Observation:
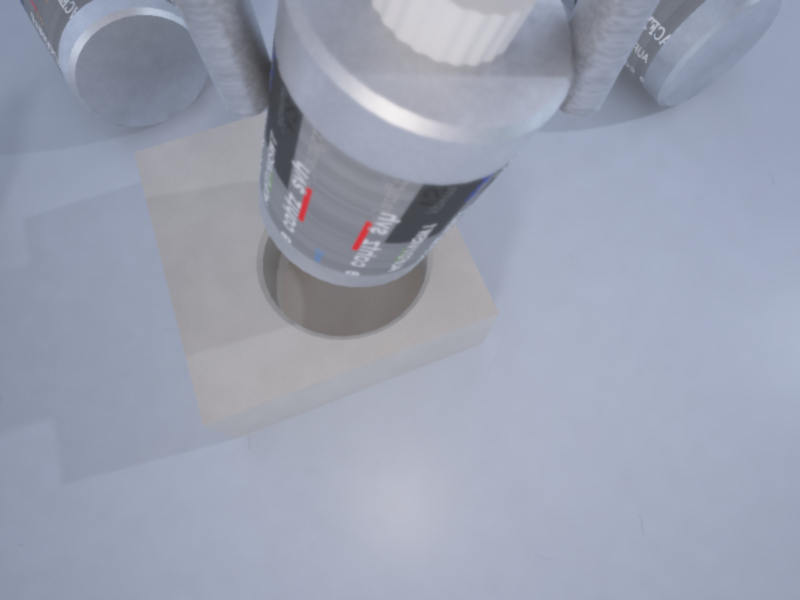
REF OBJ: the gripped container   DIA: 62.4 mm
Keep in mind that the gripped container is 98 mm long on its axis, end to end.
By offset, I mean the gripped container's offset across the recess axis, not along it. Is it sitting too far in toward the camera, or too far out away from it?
Too far out away from it
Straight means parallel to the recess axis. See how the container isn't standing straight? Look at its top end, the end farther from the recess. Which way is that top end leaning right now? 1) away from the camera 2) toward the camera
2
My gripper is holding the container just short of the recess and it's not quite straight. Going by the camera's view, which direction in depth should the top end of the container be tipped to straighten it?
Away from the camera
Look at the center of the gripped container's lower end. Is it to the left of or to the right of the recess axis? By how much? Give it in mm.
right, 5.7 mm
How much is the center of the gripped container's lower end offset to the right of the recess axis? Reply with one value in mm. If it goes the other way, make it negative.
5.7
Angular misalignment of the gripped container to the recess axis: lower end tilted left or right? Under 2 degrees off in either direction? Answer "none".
left
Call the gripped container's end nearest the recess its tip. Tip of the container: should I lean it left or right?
Right.
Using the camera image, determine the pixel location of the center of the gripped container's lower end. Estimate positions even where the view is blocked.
[350, 204]
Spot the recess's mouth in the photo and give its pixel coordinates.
[344, 255]
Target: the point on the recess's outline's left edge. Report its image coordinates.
[262, 270]
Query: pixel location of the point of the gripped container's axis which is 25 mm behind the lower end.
[368, 165]
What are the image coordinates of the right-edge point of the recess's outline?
[425, 239]
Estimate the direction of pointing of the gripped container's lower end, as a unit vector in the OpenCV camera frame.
[-0.30, 0.30, 0.91]
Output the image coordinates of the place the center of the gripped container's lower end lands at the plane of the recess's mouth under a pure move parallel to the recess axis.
[356, 235]
